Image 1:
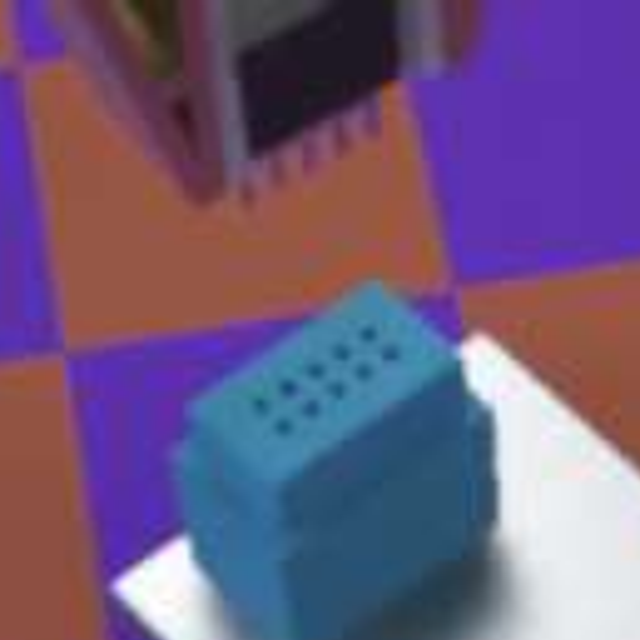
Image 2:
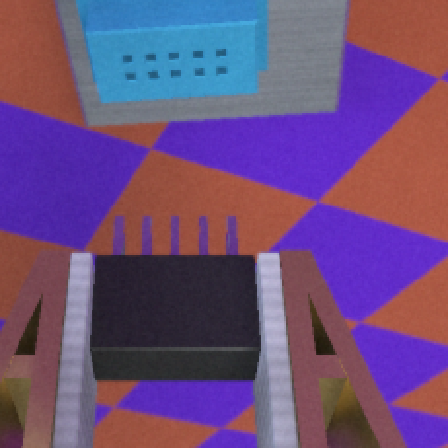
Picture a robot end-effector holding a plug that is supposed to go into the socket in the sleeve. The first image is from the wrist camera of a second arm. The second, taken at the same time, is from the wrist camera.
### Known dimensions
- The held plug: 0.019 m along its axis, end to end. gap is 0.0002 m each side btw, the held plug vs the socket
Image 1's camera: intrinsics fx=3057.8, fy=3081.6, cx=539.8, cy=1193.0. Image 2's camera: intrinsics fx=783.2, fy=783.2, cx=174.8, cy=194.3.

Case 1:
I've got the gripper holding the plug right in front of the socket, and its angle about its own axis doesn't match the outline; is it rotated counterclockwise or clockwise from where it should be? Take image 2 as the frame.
It's rotated 5° clockwise from where it should be.
